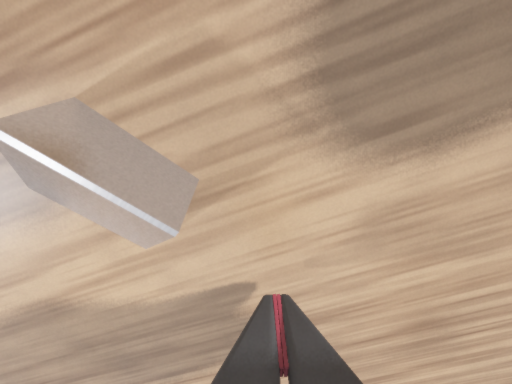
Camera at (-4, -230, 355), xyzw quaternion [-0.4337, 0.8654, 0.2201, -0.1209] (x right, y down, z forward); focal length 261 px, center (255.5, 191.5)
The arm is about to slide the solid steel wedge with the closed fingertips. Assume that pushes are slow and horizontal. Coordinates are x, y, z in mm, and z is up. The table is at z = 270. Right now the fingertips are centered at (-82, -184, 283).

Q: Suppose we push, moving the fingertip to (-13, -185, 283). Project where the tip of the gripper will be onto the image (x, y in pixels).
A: (150, 174)

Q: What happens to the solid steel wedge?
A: It slides, and turns counterclockwise by about 25° (seen from above).

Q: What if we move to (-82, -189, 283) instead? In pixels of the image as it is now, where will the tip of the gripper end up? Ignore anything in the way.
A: (286, 292)
